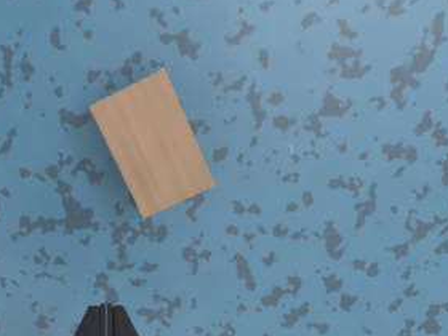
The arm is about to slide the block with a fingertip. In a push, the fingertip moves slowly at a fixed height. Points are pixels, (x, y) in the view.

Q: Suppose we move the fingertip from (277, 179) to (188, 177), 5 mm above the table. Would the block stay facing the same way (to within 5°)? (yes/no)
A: no
